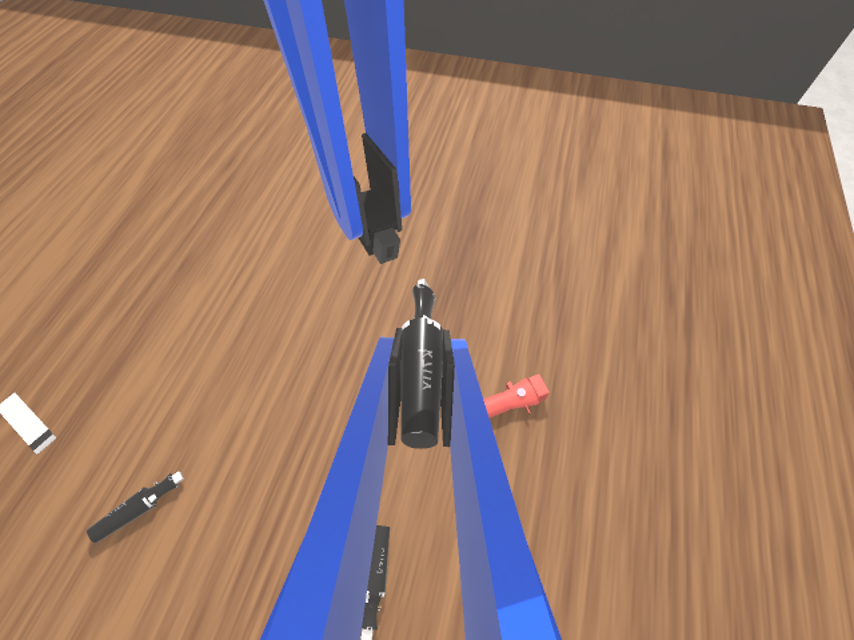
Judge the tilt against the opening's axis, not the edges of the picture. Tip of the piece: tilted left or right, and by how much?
Right by 24.2°
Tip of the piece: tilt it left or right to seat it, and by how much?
Left by 24.2°
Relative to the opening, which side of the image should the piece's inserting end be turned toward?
Left
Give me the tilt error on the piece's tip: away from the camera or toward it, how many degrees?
Away from the camera, 24.1°
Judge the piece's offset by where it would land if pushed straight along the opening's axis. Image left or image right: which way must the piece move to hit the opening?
Image left
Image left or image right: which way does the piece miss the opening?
Image right
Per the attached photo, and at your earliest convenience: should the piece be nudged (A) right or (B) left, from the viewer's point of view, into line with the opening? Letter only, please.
B
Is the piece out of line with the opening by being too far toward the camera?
Yes
